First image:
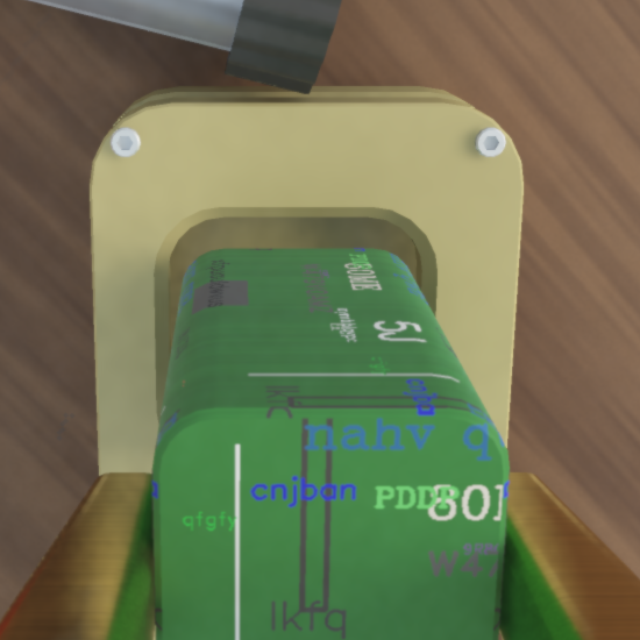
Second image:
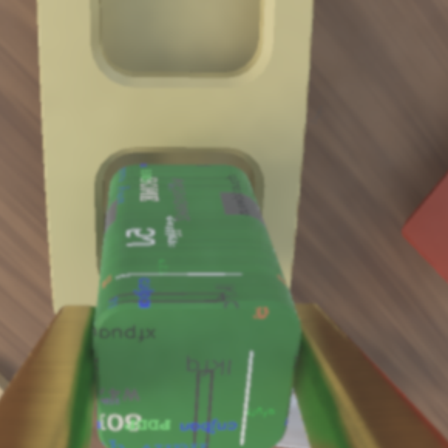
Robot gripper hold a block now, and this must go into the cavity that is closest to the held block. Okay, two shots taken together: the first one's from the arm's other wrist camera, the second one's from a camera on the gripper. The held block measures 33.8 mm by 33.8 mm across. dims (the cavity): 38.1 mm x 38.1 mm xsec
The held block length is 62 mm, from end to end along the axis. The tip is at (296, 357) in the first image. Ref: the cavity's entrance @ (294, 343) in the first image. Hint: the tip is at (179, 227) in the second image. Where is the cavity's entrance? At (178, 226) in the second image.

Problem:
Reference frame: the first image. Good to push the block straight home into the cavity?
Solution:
Yes. It's lined up and straight, so push it straight in.
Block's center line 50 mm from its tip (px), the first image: (320, 514)
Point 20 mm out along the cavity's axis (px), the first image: (302, 391)
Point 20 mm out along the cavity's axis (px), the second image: (183, 264)
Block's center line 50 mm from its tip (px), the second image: (191, 346)
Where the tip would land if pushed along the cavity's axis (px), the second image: (178, 222)
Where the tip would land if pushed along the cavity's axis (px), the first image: (295, 350)
